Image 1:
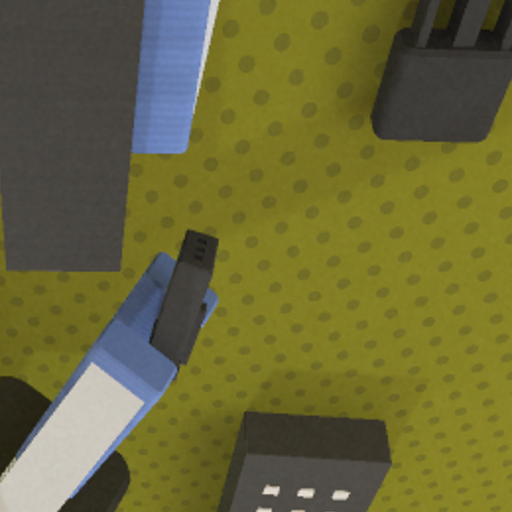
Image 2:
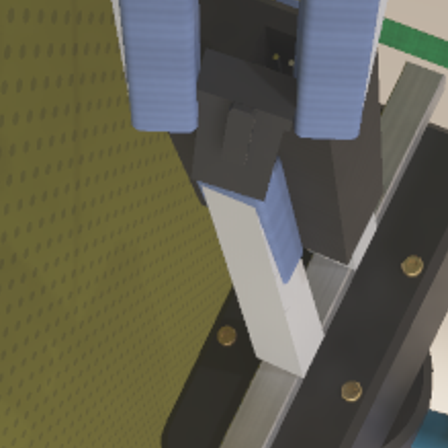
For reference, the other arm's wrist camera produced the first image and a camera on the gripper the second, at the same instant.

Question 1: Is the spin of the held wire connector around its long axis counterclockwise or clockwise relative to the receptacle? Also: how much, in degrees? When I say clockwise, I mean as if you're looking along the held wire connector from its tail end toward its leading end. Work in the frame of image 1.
13 degrees counterclockwise
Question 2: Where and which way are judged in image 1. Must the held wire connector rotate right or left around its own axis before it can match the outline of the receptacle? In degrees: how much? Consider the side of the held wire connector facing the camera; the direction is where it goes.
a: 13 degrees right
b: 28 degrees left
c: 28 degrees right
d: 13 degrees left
a
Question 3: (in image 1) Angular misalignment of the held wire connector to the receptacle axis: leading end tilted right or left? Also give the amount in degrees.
10 degrees right
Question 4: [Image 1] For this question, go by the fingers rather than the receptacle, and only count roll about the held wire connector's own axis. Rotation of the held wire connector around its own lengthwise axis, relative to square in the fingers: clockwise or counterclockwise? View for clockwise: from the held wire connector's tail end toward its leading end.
Clockwise
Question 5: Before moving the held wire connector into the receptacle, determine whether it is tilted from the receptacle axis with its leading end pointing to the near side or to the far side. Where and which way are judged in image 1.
Far side
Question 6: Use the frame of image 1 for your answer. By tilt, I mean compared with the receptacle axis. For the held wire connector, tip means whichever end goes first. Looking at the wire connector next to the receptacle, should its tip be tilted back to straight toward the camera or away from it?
Its tip should be tilted back toward the camera.
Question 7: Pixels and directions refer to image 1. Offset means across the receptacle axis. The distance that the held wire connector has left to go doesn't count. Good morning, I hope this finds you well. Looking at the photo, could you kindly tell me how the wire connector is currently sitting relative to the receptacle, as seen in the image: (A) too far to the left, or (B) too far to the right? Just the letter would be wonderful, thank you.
B
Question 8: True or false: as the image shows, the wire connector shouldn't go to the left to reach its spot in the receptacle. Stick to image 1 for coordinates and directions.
False
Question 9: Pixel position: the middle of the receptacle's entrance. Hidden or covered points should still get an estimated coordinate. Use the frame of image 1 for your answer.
(66, 232)
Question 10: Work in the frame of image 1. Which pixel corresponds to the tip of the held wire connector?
(200, 249)
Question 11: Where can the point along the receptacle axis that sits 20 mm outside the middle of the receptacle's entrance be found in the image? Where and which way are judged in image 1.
(65, 332)
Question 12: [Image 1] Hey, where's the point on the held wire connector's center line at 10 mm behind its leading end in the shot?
(178, 310)
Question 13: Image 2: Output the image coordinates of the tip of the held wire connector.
(231, 175)
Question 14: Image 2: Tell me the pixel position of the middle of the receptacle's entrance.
(290, 55)
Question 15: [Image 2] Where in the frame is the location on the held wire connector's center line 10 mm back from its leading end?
(241, 128)
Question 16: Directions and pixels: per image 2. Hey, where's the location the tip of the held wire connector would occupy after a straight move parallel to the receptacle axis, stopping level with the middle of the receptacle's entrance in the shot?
(234, 182)
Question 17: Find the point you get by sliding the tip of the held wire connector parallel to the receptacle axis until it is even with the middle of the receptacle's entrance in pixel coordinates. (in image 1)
(202, 239)
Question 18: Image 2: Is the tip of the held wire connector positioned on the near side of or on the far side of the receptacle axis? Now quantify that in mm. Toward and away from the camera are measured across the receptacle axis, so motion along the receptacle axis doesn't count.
15.0 mm to the near side
